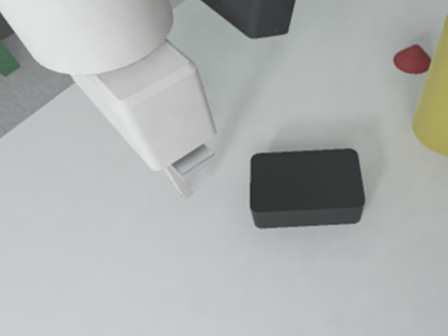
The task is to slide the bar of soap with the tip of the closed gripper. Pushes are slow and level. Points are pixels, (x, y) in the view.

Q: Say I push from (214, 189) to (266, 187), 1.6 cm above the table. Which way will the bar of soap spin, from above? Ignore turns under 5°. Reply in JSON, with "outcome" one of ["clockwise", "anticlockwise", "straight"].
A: {"outcome": "straight"}
